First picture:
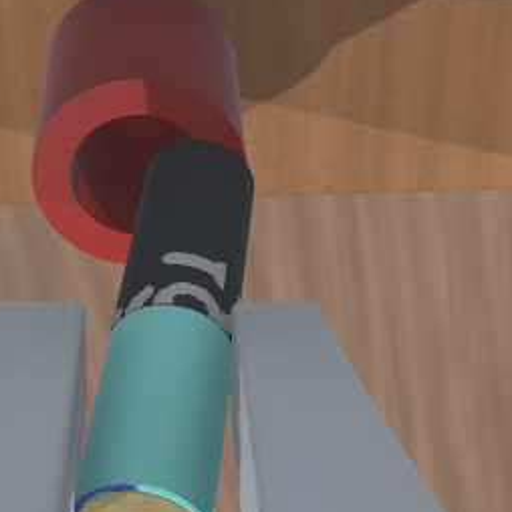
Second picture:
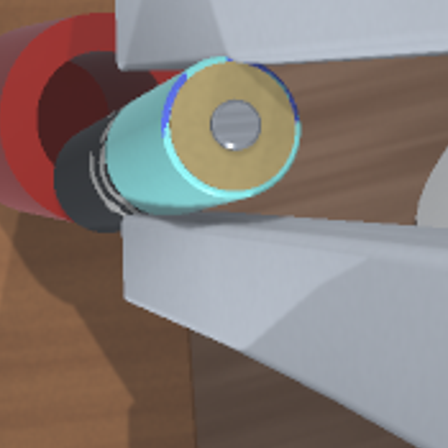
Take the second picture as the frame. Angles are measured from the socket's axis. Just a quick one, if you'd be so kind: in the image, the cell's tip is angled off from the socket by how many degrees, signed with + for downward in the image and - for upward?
+7°
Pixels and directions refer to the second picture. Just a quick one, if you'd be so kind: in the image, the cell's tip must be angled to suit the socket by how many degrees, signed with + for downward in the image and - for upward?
-7°
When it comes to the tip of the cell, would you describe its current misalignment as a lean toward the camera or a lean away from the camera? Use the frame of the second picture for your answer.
Away
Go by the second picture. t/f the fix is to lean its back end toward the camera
false
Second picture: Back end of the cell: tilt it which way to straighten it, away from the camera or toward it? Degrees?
Away from the camera, 5°
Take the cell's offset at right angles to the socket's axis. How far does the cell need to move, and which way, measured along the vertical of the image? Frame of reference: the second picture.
6 mm toward the top
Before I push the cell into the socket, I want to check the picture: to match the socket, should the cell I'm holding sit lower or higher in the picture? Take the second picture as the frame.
higher
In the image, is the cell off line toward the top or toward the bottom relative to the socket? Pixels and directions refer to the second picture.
Toward the bottom
